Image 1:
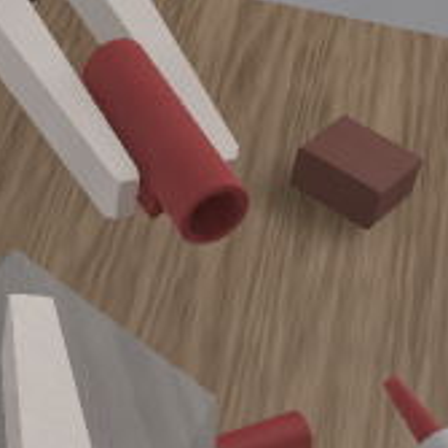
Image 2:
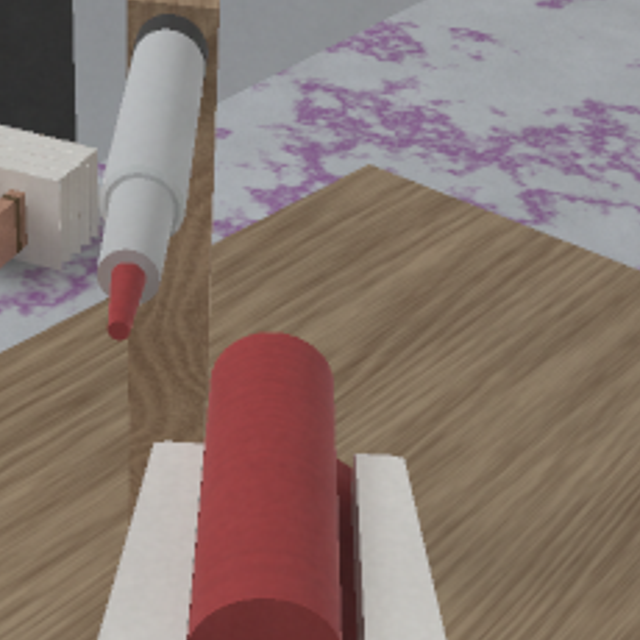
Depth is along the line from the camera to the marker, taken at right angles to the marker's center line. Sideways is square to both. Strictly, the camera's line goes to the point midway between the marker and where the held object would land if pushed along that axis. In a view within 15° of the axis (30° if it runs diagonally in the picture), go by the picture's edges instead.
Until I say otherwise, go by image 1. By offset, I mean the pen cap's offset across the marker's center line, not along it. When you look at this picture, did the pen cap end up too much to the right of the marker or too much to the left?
left
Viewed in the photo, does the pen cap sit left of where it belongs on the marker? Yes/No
Yes
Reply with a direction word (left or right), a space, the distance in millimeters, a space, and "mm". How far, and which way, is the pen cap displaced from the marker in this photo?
left 6.1 mm
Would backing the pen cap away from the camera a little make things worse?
No
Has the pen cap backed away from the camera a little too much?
No
